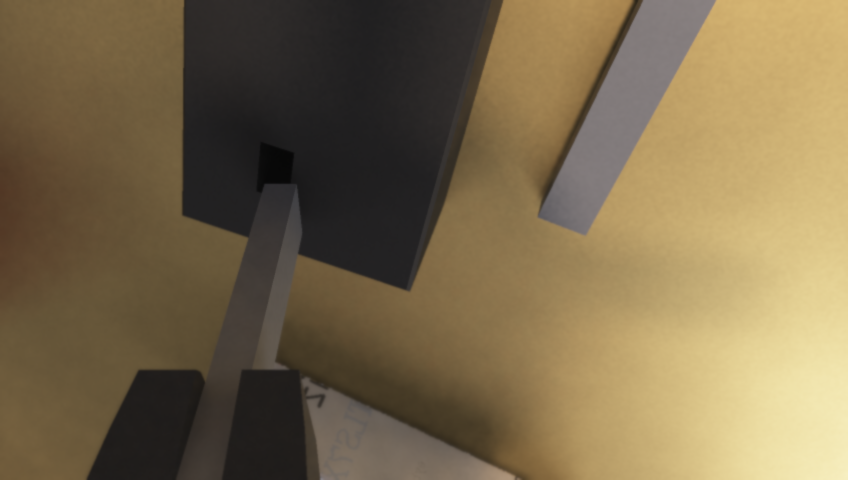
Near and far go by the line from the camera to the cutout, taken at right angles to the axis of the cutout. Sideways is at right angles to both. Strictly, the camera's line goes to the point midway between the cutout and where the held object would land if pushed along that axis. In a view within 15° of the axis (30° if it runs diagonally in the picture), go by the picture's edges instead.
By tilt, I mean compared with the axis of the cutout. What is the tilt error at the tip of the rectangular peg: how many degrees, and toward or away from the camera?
9.8° away from the camera

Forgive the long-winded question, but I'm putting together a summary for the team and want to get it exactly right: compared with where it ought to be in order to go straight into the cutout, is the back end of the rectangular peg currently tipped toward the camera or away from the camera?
Toward

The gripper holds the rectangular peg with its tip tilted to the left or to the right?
The tip is tilted to the left.

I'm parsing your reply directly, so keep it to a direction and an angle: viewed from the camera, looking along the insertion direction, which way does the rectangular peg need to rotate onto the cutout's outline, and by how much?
clockwise 12.6°

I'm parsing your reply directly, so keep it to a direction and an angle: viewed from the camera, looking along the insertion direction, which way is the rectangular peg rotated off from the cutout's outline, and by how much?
counterclockwise 12.6°

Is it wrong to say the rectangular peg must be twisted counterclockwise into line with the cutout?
Yes

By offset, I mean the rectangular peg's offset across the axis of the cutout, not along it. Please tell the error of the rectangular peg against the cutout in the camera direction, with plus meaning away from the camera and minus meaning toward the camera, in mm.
+3 mm

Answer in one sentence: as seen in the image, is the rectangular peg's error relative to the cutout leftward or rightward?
Its error is rightward.

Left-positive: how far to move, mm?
4 mm

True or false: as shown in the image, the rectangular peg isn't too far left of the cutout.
True
